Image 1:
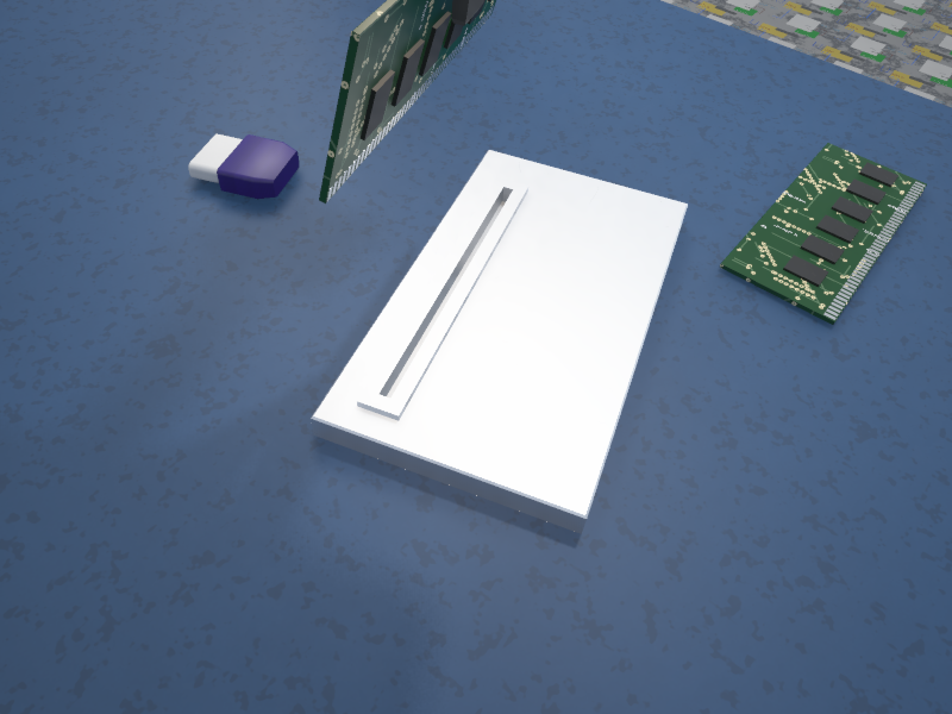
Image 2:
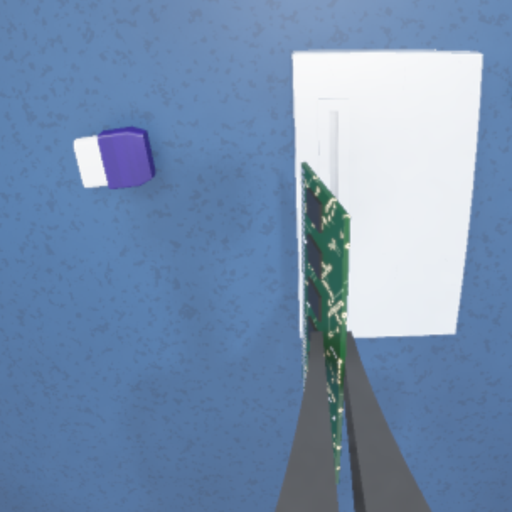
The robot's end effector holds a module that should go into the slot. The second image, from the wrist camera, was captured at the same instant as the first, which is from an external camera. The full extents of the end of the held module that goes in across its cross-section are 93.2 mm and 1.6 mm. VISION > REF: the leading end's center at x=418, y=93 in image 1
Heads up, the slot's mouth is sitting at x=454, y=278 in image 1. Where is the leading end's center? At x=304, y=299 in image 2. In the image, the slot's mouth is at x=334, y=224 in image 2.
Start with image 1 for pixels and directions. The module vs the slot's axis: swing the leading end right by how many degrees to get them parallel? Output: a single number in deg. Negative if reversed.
14
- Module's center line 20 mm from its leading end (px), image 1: x=440, y=19
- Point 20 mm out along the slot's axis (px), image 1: x=457, y=225
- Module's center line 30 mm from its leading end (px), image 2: x=332, y=355
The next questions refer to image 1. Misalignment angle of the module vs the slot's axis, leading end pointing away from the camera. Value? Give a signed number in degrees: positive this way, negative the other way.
6
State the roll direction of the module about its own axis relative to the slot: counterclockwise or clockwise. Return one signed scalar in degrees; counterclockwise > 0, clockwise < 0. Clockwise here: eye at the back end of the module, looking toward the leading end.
-1
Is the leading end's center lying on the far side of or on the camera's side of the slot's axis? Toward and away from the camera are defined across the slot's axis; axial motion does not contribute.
Far side
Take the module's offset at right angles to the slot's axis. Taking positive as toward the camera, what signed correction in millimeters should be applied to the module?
+5.0 mm
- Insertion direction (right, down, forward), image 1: [-0.06, 0.65, 0.76]
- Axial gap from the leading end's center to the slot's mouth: 56.1 mm
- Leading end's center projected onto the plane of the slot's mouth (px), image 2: x=305, y=223
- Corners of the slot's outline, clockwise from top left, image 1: x=503, y=187, x=512, y=190, x=391, y=396, x=379, y=392
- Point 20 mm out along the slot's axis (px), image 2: x=336, y=247
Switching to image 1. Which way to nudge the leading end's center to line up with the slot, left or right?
Right
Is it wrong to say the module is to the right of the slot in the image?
Yes
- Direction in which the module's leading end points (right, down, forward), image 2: [-0.24, -0.39, 0.89]
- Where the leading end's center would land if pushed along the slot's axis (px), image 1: x=419, y=265
